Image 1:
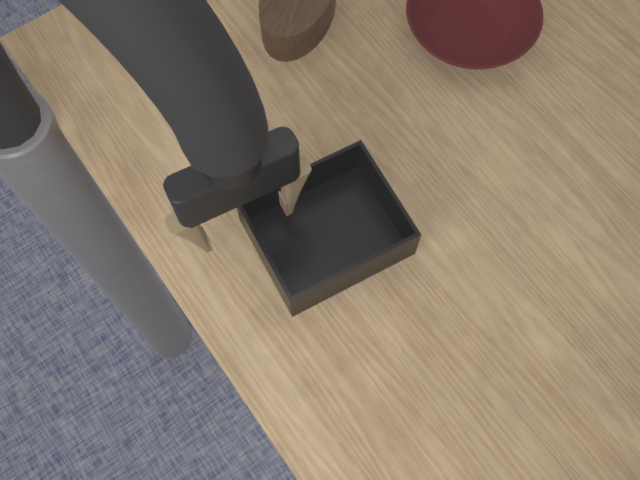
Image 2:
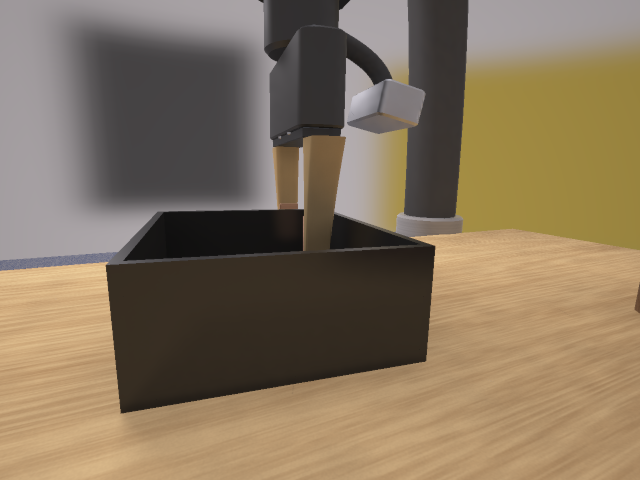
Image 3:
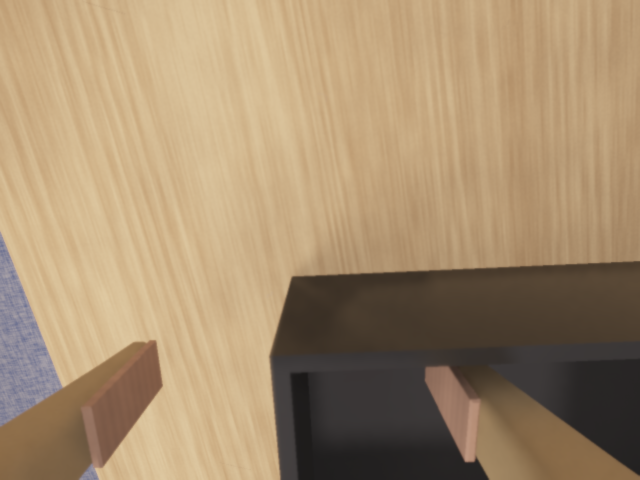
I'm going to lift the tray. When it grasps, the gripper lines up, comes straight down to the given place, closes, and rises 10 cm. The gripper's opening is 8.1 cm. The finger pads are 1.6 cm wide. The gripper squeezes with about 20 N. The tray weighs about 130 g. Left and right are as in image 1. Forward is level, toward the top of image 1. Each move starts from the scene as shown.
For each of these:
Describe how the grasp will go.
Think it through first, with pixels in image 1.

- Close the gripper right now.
Open fingertips: [210, 243] and [283, 210]
Their height above the table: 2.3 cm
Way in: clear.
The fingers overlap it by 2.8 cm from their tips.
Width at the pads: 0.3 cm
Once gripped, the pads press on it head-on.
Weight: about 130 g
Center of mass: [326, 230], 7.9 cm horizontally from the middle of where it's gripped
The pads can hold that.
Answer: It's held firmly, and lifts cleanly.

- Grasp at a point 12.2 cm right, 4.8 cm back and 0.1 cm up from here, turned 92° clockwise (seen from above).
Open fingertips: [351, 236] and [388, 307]
Their height above the table: 2.3 cm
Way in: clear.
The fingers overlap it by 2.8 cm from their tips.
Width at the pads: 0.3 cm
Once gripped, the pads press on it head-on.
Weight: about 130 g
Center of mass: [326, 230], 5.9 cm horizontally from the middle of where it's gripped
The pads can hold that.
Answer: It's held firmly, and lifts cleanly.

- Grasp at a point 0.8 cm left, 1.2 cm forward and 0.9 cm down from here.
Open fingertips: [203, 236] and [275, 203]
Their height above the table: 1.4 cm
Way in: a finger hits the tray at [274, 184].
Answer: A finger hits the tray on the way in.

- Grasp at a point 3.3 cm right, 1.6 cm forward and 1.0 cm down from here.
Open fingertips: [244, 232] and [315, 200]
Their height above the table: 1.3 cm
Way in: clear.
The fingers overlap it by 3.8 cm from their tips.
Width at the pads: 0.5 cm
Once gripped, the pads press on it head-on.
Weight: about 130 g
Center of mass: [326, 230], 7.9 cm horizontally from the middle of where it's gripped
The pads can hold that.
Answer: It's held firmly, and lifts cleanly.

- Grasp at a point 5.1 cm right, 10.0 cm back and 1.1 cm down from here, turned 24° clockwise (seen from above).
Open fingertips: [255, 329] and [338, 324]
Their height above the table: 1.2 cm
Way in: clear.
Between the pads: nothing. They close 0.5 cm to the side of it.
Answer: The fingers miss it, and close on air.

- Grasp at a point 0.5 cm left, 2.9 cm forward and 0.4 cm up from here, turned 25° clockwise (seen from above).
Open fingertips: [202, 200] and [282, 197]
Their height above the table: 2.6 cm
Way in: a finger hits the tray at [283, 181].
Answer: A finger hits the tray on the way in.

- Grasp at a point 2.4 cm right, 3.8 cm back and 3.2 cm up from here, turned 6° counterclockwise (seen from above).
Open fingertips: [230, 272] and [303, 228]
Their height above the table: 5.5 cm
Way in: clear.
Between the pads: nothing. They close 0.4 cm short of it.
Answer: The fingers miss it, and close on air.

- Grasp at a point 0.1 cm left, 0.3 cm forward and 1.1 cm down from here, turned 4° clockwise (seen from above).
Open fingertips: [209, 242] and [283, 213]
Their height above the table: 1.2 cm
Way in: clear.
The fingers overlap it by 3.9 cm from their tips.
Width at the pads: 0.5 cm
Once gripped, the pads press on it head-on.
Weight: about 130 g
Center of mass: [326, 230], 8.2 cm horizontally from the middle of where it's gripped
The pads can hold that.
Answer: It's held firmly, and lifts cleanly.
